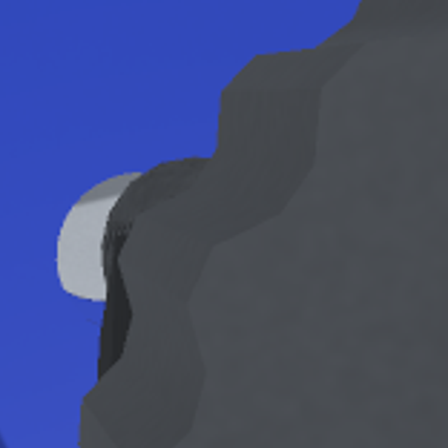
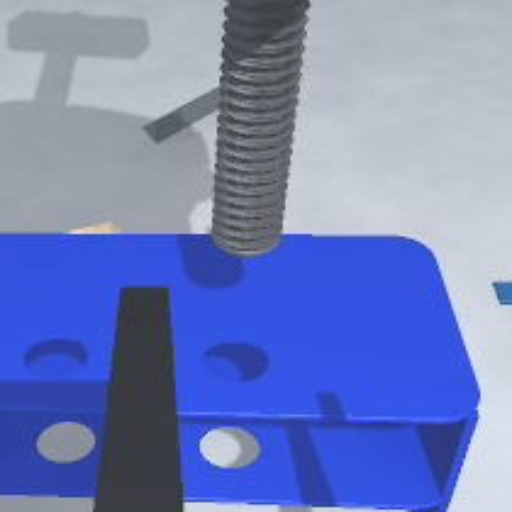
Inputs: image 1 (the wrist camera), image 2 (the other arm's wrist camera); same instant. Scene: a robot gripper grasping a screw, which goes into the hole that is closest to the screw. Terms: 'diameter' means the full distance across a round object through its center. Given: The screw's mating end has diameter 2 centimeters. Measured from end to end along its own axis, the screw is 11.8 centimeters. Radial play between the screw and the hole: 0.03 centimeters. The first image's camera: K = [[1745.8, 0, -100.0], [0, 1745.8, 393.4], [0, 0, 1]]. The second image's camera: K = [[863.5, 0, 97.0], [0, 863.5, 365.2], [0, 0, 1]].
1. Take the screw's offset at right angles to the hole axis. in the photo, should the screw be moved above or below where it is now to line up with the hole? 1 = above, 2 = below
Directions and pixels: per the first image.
2
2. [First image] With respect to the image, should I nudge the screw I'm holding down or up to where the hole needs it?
down
